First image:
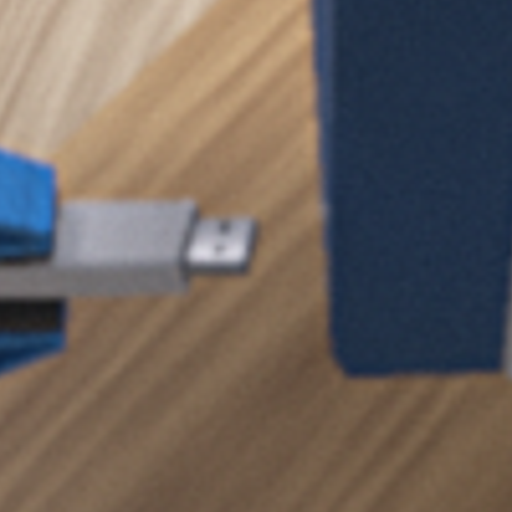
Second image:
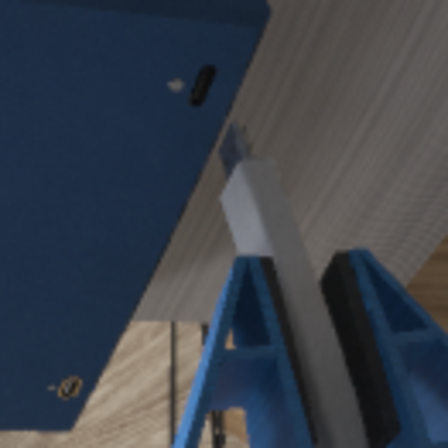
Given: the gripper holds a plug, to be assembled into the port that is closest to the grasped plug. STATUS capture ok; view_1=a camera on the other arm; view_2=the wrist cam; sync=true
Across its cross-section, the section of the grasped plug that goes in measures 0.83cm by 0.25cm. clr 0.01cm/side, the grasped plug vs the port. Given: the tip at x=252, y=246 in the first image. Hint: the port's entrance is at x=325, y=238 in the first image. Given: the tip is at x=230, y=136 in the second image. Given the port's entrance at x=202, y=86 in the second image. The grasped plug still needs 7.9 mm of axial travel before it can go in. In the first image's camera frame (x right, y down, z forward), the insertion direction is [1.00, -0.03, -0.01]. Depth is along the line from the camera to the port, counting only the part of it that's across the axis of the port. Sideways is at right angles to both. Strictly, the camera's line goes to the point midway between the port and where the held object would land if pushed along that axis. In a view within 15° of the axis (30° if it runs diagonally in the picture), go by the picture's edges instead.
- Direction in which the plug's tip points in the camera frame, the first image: [0.97, -0.01, -0.25]
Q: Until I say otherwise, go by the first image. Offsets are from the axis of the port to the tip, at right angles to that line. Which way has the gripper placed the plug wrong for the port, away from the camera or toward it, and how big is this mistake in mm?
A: Away from the camera, 4.2 mm.
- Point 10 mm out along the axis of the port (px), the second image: x=215, y=134
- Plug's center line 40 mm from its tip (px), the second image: x=318, y=397
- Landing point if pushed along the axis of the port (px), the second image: x=219, y=99
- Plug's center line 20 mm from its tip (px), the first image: x=81, y=249
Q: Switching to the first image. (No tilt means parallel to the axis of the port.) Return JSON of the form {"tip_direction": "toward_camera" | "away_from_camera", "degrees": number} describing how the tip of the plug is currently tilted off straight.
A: {"tip_direction": "toward_camera", "degrees": 14}
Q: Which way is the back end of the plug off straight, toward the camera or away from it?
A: Away from the camera, by 14°.
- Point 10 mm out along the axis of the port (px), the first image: x=233, y=241
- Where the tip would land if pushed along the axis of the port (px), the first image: x=324, y=244
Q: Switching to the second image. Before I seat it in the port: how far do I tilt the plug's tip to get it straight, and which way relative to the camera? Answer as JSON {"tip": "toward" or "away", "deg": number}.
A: {"tip": "away", "deg": 13}
